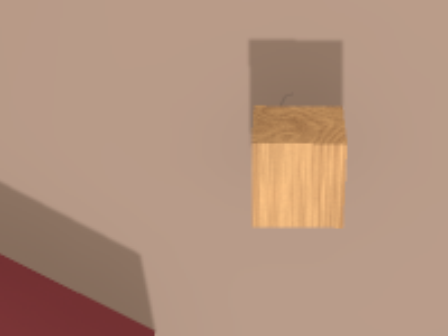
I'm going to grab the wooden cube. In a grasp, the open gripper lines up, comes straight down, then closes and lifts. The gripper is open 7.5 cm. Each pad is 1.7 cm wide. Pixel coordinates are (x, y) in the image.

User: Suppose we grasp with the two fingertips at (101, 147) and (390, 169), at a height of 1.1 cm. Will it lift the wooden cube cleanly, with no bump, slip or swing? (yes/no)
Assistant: yes
